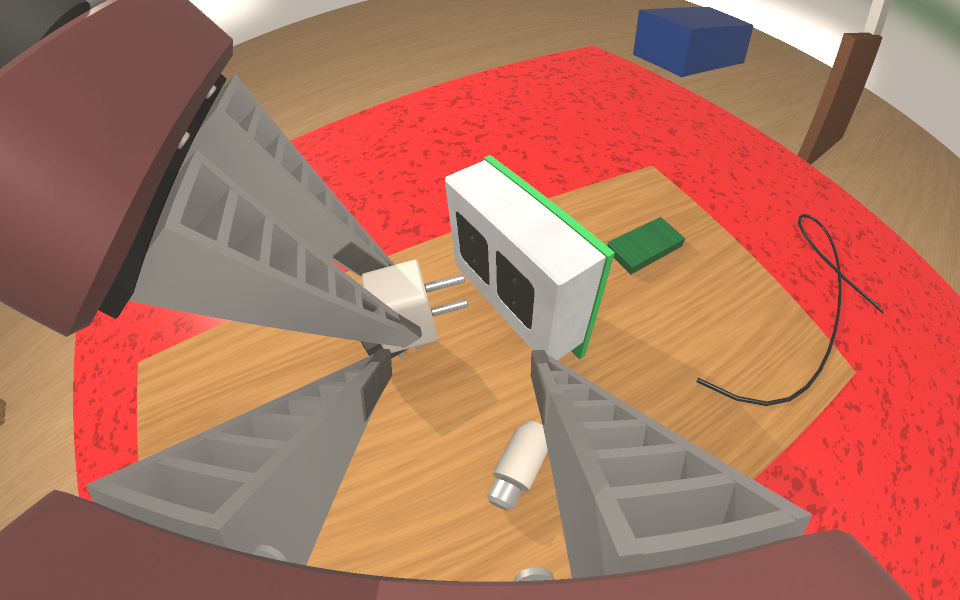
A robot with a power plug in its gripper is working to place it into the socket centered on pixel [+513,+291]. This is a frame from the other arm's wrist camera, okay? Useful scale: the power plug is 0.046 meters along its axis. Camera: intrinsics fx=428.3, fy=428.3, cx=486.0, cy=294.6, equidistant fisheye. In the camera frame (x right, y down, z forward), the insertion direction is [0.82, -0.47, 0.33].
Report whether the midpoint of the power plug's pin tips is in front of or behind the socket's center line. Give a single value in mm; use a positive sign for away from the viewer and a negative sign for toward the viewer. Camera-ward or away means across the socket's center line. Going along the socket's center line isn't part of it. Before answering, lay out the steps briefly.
Tip at (465, 290), socket at (513, 291)
Gap along the axis ≈ 25.8 mm
Pushed straight in, it lands at (509, 266)
Its miss has a component of 8.7 px toward the viewer
Scale that way ≈ 0.78 px/mm
Offset = 8.7 / 0.78 = 11.2 mm
Answer: -11.2
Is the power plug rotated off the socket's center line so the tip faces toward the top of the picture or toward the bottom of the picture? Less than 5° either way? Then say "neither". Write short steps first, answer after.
Tip at (465, 290)
30 mm back along its center line: (404, 307)
If it were straight, that would be at (411, 321)
The difference has a component of 16.6 px toward the top of the picture
At about 2.15 px/mm, that's 16.6 / 2.15 = 7.7 mm
Its rear end leans asin(7.7 / 30) = 15° that way, so its tip points toward the bottom of the picture
Answer: down
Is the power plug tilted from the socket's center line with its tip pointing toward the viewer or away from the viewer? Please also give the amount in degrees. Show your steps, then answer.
If it were straight, the power plug would be seen about 73° from end-on
It's seen about 85° from end-on
Its rear end leans 85 - 73 = 12° away from the viewer, so its tip points toward the viewer
Answer: 12° toward
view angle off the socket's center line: 67°
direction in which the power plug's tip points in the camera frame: [0.96, -0.26, 0.13]
